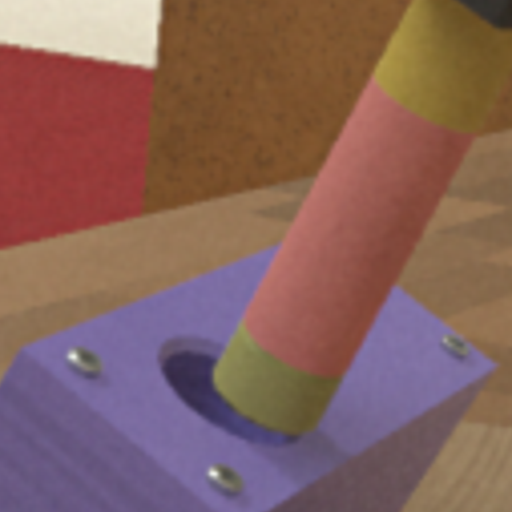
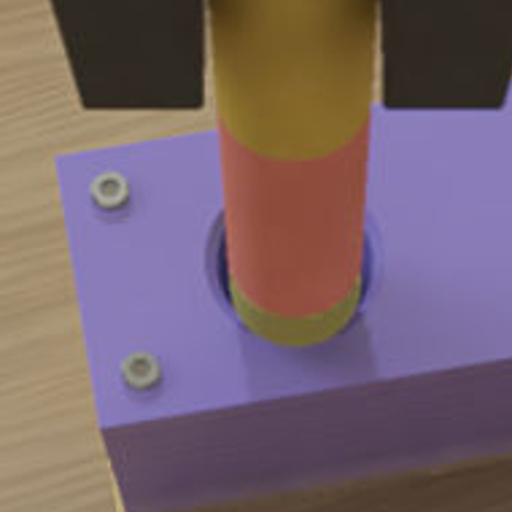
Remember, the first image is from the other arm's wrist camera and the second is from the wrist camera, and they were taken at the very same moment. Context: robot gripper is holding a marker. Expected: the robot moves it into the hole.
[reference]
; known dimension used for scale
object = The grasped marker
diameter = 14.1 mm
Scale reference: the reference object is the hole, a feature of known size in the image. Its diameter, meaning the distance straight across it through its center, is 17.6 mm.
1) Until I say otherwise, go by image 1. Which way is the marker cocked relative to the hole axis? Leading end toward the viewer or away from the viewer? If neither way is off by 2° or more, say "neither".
neither
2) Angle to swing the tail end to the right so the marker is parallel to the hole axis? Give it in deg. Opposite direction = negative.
4
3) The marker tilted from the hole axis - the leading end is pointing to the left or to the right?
right
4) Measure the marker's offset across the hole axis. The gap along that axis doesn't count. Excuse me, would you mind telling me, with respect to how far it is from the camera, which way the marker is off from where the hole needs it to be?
Too near the camera
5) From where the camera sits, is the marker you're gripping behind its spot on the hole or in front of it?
In front
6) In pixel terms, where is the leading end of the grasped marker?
x=262, y=404
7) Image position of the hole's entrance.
x=231, y=390
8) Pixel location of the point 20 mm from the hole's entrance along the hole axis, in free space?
x=317, y=257
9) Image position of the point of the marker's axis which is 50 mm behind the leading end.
x=456, y=46
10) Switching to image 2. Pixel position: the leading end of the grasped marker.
x=295, y=291
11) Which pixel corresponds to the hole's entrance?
x=295, y=258
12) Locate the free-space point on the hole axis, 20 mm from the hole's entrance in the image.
x=297, y=185
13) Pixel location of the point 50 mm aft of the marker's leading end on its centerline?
x=293, y=45
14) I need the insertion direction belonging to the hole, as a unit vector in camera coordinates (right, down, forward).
[-0.01, 0.25, 0.97]
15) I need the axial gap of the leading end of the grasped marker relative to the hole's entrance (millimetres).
2 mm
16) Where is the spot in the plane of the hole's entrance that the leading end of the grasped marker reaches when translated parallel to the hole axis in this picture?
x=295, y=296
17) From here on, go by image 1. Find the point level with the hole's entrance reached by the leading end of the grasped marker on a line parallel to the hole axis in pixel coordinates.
x=256, y=414
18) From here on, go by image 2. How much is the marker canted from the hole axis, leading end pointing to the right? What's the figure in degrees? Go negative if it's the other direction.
1
